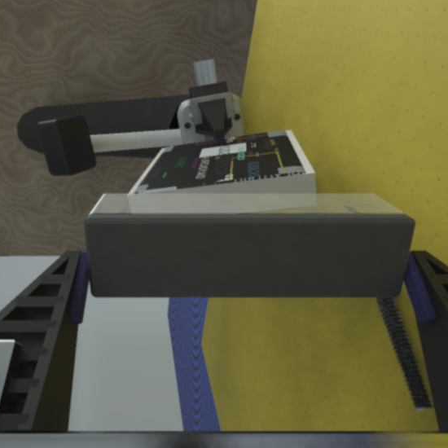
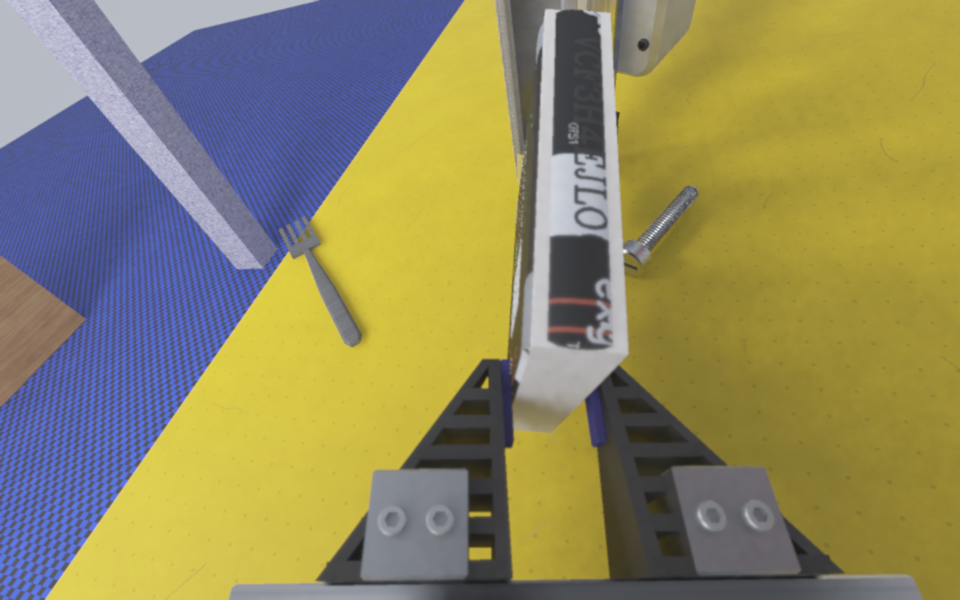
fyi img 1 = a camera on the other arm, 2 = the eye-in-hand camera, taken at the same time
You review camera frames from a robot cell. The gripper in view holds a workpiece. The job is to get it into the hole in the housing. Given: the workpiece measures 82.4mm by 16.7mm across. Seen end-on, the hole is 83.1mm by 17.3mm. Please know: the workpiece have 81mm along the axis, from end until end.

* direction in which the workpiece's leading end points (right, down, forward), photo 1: [-0.13, 0.40, -0.91]
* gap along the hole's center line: 36.0 mm
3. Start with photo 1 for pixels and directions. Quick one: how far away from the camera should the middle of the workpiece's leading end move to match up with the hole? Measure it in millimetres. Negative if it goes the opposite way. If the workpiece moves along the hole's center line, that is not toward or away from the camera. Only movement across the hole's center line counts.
-0.9
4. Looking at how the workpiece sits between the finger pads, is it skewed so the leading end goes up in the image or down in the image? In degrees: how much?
6 degrees down
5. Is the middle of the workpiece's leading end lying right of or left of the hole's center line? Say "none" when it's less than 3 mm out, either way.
left
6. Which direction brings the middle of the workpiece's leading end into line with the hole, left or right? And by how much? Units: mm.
4.3 mm right
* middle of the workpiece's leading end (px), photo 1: (217, 200)
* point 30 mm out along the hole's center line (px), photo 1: (228, 200)
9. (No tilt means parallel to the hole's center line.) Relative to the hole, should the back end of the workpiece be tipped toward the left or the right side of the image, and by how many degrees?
Toward the left side, 9 degrees
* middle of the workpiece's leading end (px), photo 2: (552, 141)
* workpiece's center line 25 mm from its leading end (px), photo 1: (220, 180)
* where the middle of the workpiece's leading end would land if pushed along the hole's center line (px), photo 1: (225, 233)
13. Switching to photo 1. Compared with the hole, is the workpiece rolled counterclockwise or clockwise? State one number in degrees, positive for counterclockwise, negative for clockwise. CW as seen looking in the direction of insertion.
-10
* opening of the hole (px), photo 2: (540, 86)
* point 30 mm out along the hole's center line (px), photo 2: (544, 139)
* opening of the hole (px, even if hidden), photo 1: (237, 228)
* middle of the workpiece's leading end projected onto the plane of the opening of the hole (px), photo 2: (546, 75)
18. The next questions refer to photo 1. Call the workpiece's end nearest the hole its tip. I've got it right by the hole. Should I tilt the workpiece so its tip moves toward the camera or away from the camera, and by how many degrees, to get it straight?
Tip toward the camera, 2°
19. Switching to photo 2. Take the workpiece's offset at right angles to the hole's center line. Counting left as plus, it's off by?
-2.2 mm
